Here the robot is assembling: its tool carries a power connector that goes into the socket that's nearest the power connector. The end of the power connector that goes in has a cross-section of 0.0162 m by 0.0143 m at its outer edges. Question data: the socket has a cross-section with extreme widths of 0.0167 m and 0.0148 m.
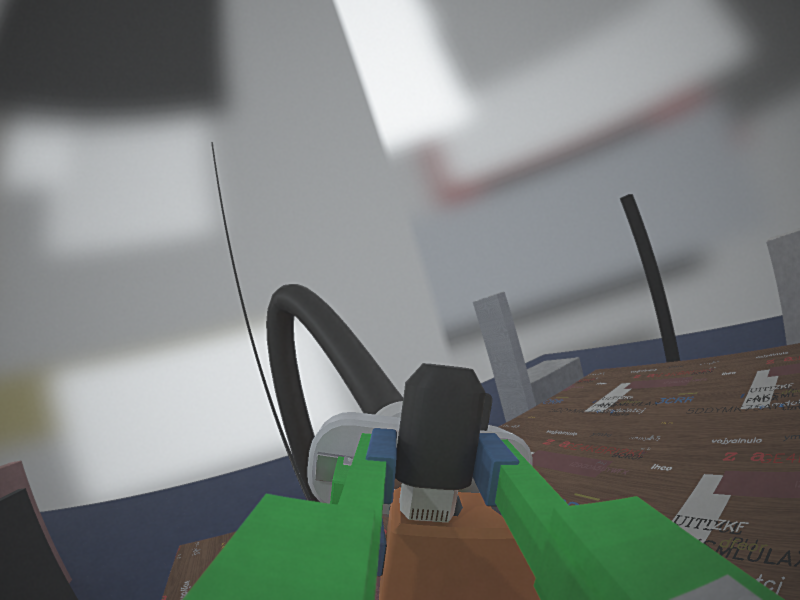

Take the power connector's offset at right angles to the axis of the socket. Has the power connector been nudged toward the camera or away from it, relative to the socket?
Toward it
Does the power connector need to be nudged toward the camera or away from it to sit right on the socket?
Away from it
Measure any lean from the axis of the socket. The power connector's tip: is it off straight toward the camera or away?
Toward, by 3.5°.
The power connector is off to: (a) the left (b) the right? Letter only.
a
